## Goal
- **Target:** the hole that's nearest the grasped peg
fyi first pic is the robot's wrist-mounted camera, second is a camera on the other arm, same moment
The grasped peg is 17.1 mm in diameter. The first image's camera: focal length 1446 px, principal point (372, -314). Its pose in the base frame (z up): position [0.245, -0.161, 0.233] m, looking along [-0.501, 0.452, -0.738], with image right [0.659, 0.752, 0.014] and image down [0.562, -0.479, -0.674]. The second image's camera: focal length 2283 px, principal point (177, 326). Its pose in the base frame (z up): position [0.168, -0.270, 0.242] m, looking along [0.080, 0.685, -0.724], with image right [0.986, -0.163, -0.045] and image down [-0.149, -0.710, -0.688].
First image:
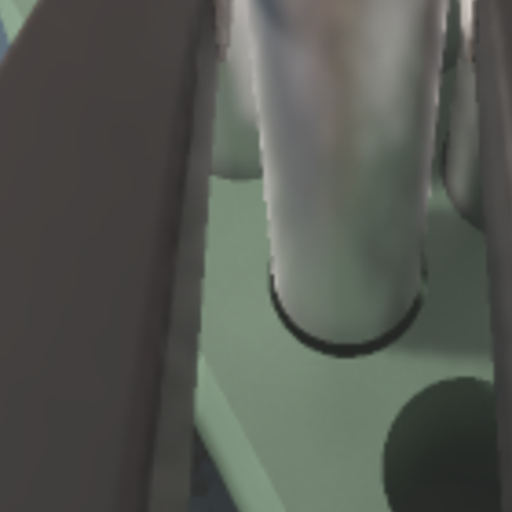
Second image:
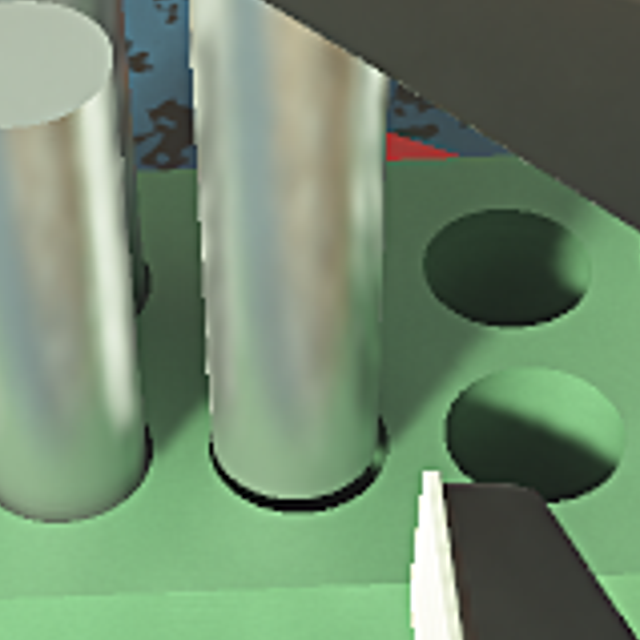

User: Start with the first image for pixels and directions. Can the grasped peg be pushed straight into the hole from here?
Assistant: Yes. It's lined up and straight, so push it straight in.
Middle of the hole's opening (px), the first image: (347, 274)
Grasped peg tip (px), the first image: (347, 267)
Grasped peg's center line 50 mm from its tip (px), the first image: (347, 58)
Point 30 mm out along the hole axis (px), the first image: (348, 163)
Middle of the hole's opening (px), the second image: (298, 443)
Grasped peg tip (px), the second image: (294, 434)
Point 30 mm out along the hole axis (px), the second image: (296, 234)
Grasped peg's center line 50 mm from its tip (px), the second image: (290, 59)
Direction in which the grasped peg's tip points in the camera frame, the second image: [0.05, 0.69, 0.73]
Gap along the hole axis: 1.2 mm
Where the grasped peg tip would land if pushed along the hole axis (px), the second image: (294, 442)
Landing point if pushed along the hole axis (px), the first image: (347, 271)
